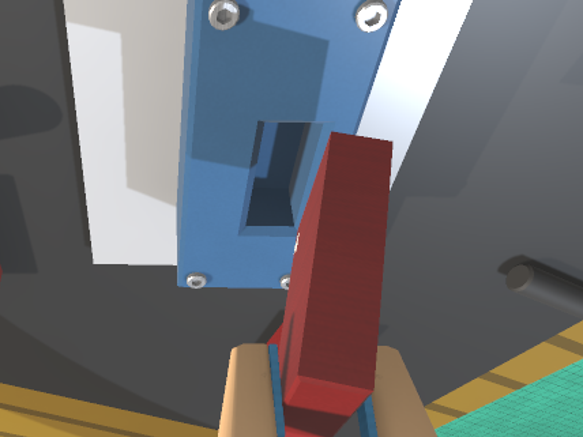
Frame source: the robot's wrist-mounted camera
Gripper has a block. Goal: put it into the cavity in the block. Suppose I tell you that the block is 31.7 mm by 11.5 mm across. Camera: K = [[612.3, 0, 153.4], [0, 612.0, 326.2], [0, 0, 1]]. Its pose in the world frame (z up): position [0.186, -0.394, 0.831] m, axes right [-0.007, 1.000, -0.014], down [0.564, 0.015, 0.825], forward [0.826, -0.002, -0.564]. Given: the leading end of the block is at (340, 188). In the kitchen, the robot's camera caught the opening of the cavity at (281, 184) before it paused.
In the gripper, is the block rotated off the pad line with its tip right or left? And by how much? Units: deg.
right, 12 degrees
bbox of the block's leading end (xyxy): [301, 131, 388, 235]
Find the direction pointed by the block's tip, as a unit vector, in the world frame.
[-0.13, 0.21, -0.97]
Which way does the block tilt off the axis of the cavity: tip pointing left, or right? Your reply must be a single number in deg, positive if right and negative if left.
14
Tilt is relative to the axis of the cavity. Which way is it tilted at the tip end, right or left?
right
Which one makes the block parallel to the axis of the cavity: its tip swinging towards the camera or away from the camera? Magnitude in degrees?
away, 3 degrees
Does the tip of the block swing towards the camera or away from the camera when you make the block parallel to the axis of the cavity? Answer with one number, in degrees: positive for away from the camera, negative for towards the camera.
3
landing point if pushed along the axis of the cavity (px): (327, 133)
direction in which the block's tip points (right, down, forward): [0.23, -0.87, 0.44]
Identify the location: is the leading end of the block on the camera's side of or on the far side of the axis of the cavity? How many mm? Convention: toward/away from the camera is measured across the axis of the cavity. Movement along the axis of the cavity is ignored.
camera's side, 11.9 mm
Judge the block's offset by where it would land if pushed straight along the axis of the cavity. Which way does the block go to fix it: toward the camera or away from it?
Away from the camera, 11.9 mm.
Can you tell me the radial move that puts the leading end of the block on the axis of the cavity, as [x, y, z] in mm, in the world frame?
[15.4, -7.7, 0.0]
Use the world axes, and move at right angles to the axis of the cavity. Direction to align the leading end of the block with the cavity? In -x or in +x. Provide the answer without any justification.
+x
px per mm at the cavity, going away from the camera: 3.0
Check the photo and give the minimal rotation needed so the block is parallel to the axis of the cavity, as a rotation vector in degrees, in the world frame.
[-12, -8, 0]
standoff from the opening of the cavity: 17.8 mm
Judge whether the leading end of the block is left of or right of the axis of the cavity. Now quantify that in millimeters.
right, 12.4 mm
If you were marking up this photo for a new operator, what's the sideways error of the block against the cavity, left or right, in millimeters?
Right, 12.4 mm
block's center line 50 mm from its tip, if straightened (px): (388, 400)
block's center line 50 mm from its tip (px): (313, 409)
